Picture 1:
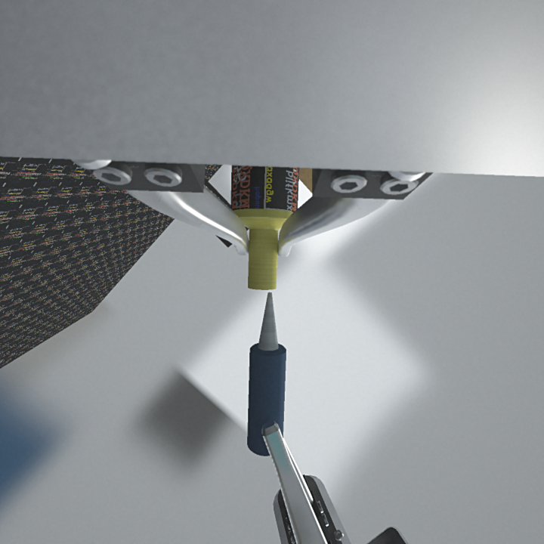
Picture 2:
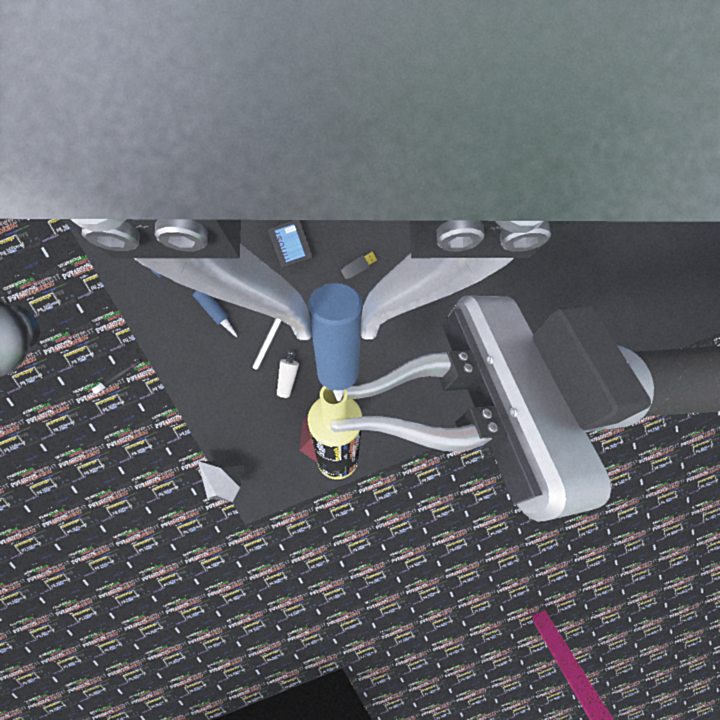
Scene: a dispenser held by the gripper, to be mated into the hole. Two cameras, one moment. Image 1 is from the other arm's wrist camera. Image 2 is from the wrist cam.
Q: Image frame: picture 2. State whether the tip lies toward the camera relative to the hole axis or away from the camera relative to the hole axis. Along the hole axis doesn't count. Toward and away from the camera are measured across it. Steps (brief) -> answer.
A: Picture 2: tip at (339, 398), hole at (333, 394)
Picture 1: tip at (269, 292), hole at (262, 287)
Let g be the gap along the axis, d the offset away from picture 2's camera, and s the offset to the right in picture 2
s ≈ 2.4 mm
In picture 2 it looks -2.3 mm out along the axis: 0.43 g + 0.9 d - 0.01 s = -2.3
In picture 1 it looks 1.9 mm out along the axis: 0.99 g + 0.02 d + 0.13 s = 1.9
Solving: g = 1.7 mm, d = -3.3 mm
So: Toward

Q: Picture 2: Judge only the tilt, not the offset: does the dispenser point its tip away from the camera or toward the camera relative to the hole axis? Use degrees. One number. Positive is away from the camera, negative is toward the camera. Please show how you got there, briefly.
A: If it were straight, the dispenser would be seen about 25° from end-on
It's seen about 25° from end-on
Its rear end leans 25 - 25 = 0°
So: 0
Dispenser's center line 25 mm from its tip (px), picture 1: (268, 347)
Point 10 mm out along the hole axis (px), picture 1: (261, 310)
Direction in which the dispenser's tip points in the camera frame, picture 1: [0.03, -1.00, -0.08]
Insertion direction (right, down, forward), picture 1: [0.03, -1.00, -0.08]
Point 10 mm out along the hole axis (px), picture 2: (333, 384)
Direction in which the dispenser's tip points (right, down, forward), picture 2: [-0.03, 0.51, 0.86]
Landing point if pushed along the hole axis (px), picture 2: (339, 400)
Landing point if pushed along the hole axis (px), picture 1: (270, 288)

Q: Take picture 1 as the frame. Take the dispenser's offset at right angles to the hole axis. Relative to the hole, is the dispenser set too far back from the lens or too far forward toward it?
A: Too far forward toward the lens, 1.9 mm.
